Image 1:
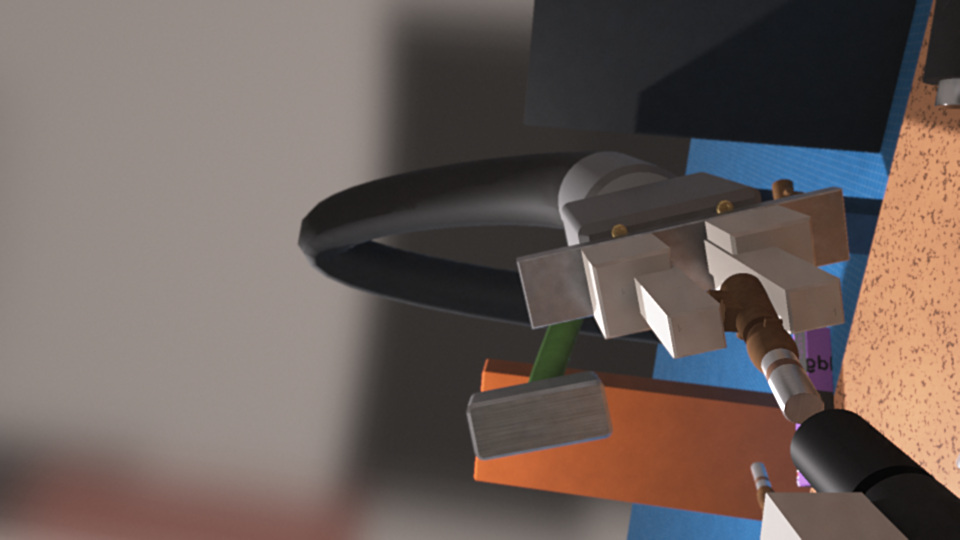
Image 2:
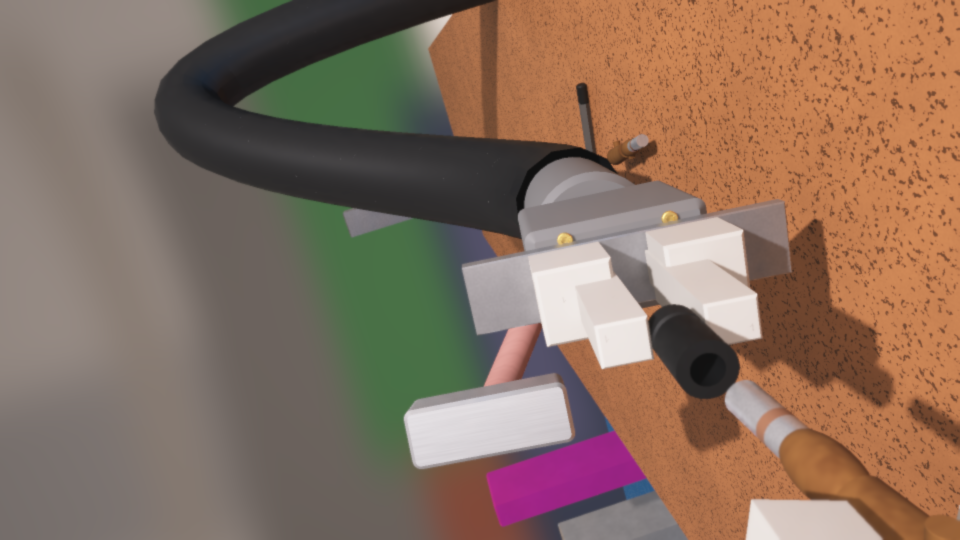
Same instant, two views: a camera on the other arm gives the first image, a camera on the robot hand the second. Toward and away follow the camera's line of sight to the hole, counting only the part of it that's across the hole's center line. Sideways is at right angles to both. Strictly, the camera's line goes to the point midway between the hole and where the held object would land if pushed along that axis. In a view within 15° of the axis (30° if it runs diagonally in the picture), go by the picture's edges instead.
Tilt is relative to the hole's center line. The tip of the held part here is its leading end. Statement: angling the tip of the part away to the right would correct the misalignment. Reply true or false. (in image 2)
true
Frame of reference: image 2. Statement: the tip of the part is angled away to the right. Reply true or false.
false
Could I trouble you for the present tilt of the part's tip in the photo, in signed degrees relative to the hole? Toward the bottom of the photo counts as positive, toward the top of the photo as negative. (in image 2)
-4.7°
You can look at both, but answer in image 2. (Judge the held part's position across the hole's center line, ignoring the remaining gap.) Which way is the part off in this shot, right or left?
It's off to the right.
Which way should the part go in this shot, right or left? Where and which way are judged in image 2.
It should go left.
